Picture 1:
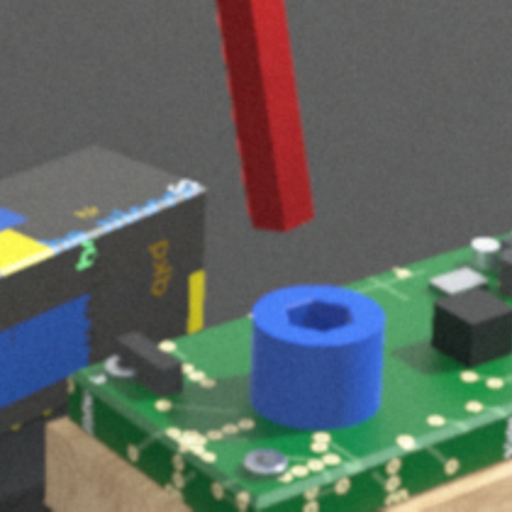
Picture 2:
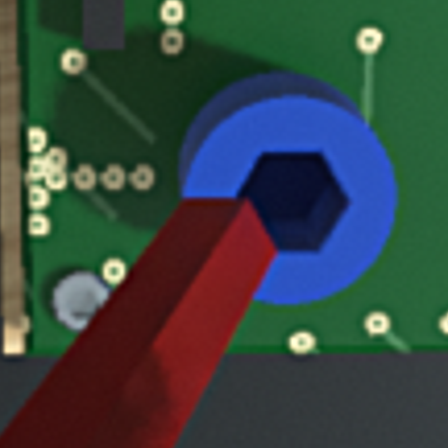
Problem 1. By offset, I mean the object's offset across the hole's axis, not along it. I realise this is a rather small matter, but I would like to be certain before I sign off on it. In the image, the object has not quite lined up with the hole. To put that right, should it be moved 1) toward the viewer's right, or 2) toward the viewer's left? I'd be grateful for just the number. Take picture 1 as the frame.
1
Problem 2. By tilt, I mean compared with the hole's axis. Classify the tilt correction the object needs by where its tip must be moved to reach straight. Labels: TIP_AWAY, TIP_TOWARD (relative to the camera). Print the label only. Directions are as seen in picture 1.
TIP_TOWARD
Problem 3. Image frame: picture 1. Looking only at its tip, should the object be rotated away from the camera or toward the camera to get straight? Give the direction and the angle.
Toward the camera, 7°
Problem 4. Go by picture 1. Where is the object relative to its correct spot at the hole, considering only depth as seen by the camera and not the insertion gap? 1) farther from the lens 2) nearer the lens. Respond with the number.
2
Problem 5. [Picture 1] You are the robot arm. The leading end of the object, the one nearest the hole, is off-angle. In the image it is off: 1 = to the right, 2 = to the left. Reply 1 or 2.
1
